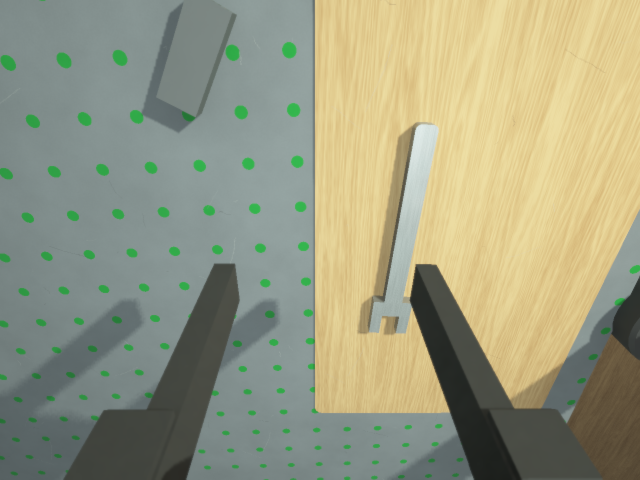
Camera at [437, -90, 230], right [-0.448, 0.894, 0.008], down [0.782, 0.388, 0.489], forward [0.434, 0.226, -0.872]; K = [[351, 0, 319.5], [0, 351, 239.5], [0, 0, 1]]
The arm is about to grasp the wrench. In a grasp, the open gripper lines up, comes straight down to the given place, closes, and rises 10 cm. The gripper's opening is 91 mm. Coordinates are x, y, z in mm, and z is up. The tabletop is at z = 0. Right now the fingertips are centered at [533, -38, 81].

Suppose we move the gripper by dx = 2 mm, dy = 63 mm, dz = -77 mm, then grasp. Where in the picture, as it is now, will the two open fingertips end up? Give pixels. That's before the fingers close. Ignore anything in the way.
[336, 253] and [456, 254]

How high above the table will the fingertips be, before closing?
4 mm

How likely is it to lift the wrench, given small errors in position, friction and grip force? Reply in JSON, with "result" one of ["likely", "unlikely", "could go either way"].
{"result": "likely"}

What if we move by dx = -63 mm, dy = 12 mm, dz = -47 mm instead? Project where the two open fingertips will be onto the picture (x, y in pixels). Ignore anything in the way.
[312, 158] and [471, 159]

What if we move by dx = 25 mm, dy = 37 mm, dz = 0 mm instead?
[283, 337] and [441, 337]
